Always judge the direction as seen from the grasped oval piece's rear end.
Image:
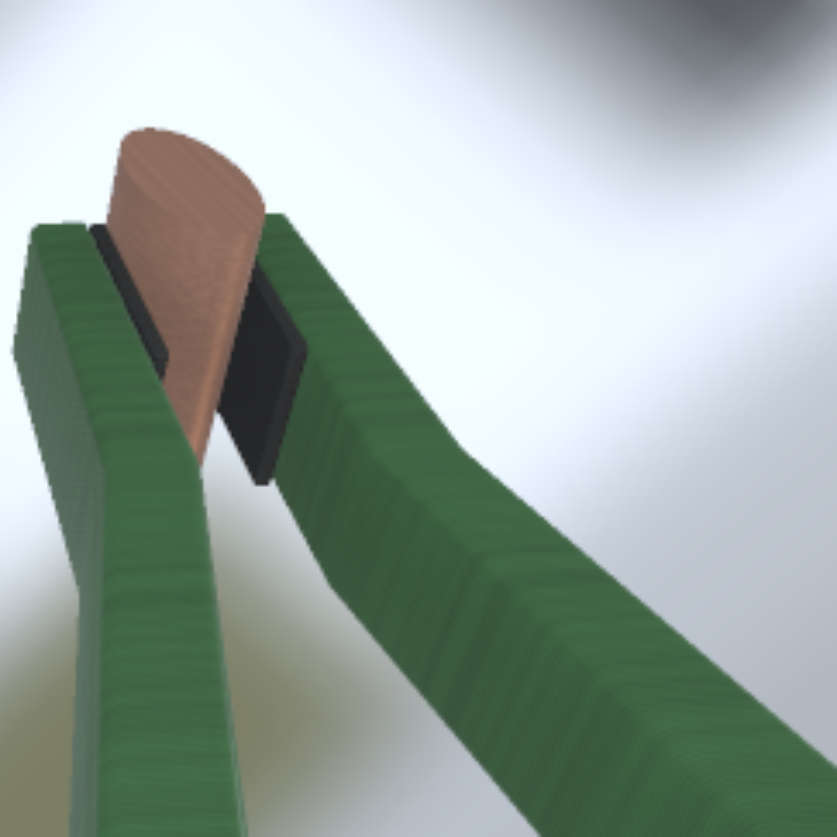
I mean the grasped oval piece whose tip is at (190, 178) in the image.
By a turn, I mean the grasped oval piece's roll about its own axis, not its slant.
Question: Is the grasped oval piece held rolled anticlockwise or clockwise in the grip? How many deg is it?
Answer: Clockwise, 12 deg
